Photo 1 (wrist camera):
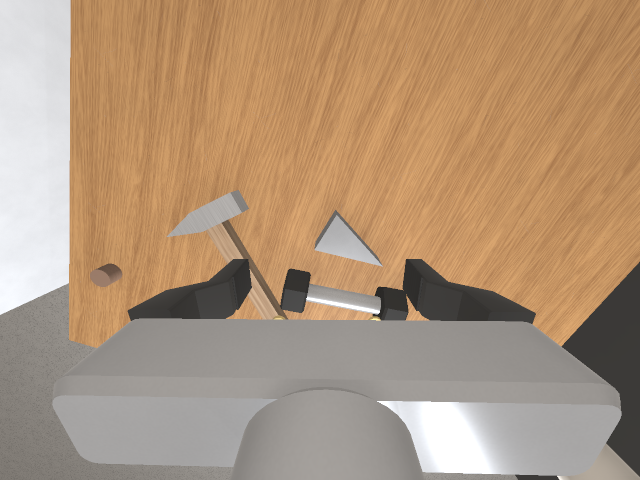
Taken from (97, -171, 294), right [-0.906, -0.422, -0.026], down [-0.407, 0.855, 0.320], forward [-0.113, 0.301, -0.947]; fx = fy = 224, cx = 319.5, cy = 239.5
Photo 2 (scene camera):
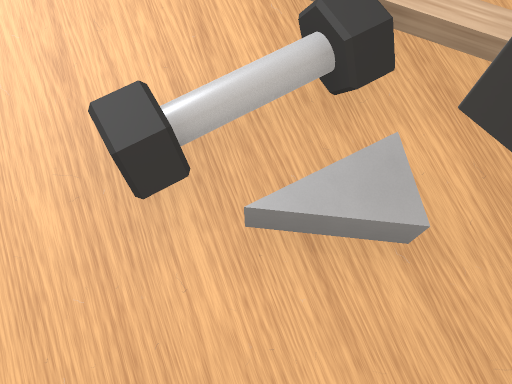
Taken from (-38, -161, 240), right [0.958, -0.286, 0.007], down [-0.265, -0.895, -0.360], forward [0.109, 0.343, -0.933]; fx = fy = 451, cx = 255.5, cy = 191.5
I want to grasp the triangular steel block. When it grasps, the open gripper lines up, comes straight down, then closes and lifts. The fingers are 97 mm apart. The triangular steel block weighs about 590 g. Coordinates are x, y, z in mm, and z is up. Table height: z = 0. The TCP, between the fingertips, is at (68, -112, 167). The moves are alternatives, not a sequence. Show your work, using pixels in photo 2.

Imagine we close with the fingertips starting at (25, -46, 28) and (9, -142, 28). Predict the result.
Open fingertips: (303, 112) and (339, 292)
Their height above the table: 28 mm
Way in: clear.
The fingers overlap it by 5 mm from their tips.
Width at the pads: 29 mm
Once gripped, the pads press on it about 15° from head-on.
Weight: about 590 g
Center of mass: (351, 198), 18 mm horizontally from the middle of where it's gripped
The pads can hold that.
Answer: It's held firmly, and lifts cleanly.

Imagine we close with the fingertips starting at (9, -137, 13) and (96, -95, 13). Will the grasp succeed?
Open fingertips: (330, 288) and (452, 169)
Their height above the table: 13 mm
Way in: clear.
The fingers overlap it by 20 mm from their tips.
They meet a corner or a slope.
That's too steep for friction to hold.
Answer: No.

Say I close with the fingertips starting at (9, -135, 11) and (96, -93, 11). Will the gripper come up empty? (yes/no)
Open fingertips: (327, 284) and (449, 167)
Their height above the table: 11 mm
Way in: clear.
The fingers overlap it by 22 mm from their tips.
They meet a corner or a slope.
That's too steep for friction to hold.
Answer: yes

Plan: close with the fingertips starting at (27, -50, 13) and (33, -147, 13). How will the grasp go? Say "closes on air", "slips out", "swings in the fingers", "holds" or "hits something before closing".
Open fingertips: (308, 132) and (382, 293)
Their height above the table: 13 mm
Way in: clear.
The fingers overlap it by 21 mm from their tips.
Width at the pads: 38 mm
Once gripped, the pads press on it about 15° from head-on.
Weight: about 590 g
Center of mass: (351, 198), 5 mm horizontally from the middle of where it's gripped
The pads can hold that.
Answer: holds
